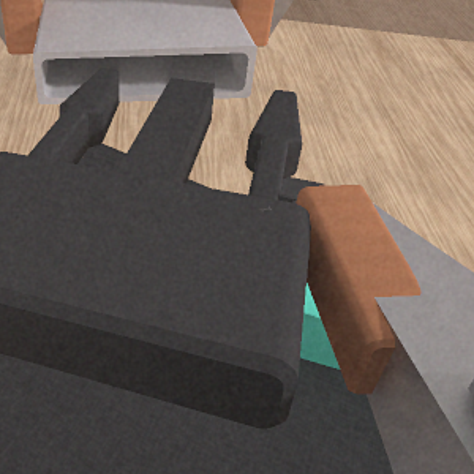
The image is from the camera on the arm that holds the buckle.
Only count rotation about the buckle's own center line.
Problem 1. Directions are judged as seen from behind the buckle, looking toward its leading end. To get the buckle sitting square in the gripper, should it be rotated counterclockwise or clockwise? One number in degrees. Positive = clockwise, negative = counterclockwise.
0
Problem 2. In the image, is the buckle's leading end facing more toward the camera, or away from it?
away
